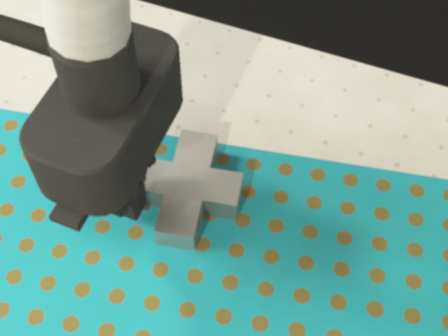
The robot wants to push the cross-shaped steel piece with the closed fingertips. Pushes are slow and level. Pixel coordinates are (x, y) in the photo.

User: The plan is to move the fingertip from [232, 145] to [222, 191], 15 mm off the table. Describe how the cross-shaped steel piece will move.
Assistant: It slides, and turns clockwise by about 25° (seen from above).
